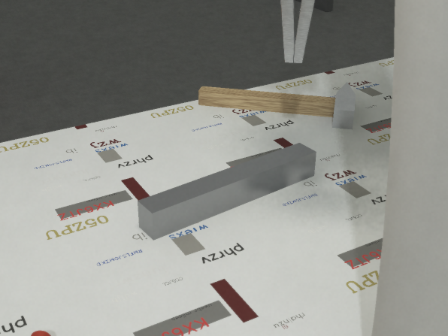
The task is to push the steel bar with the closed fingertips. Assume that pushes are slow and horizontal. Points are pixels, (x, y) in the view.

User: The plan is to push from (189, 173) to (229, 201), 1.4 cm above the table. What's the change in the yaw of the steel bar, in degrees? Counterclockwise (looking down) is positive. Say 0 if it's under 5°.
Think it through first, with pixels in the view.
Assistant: In the view, it goes mostly right.
The center of mass is at (232, 187).
The push's line passes below the center of mass.
Pushing right, below the center of mass, turns it counterclockwise.
Answer: 23
